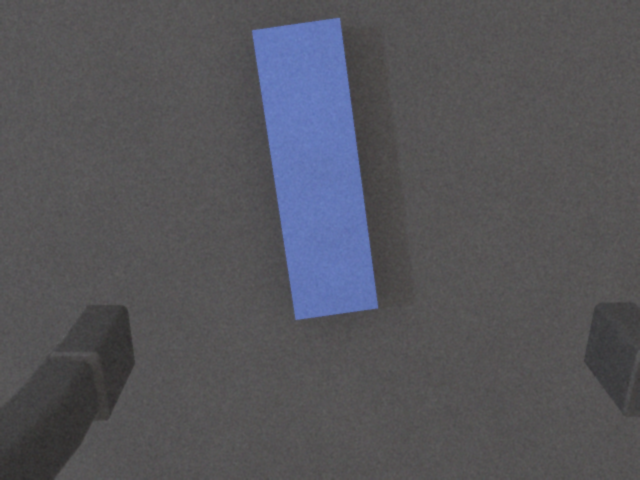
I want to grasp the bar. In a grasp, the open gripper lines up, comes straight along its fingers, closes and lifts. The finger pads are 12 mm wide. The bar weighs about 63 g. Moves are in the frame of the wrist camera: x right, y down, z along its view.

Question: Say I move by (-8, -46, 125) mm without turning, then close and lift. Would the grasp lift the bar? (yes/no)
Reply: no

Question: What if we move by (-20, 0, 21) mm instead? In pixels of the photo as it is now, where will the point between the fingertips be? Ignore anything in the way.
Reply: (273, 320)

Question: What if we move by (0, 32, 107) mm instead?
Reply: (342, 374)

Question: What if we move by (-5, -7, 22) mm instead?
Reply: (333, 289)

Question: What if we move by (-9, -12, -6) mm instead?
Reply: (316, 279)

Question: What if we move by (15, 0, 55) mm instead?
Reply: (400, 305)
